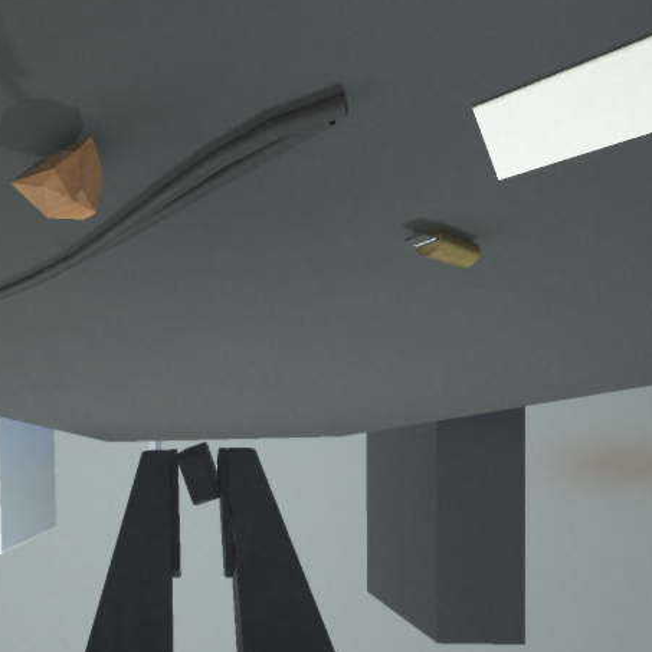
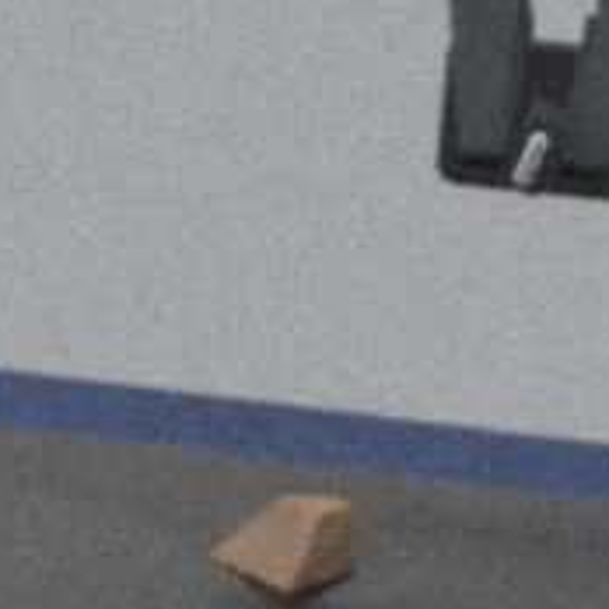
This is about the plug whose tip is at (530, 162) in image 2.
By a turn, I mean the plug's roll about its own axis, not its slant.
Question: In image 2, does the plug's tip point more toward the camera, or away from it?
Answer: toward

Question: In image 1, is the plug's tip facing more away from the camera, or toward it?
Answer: away

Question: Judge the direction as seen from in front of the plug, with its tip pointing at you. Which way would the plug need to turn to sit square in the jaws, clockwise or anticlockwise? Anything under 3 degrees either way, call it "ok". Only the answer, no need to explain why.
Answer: anticlockwise
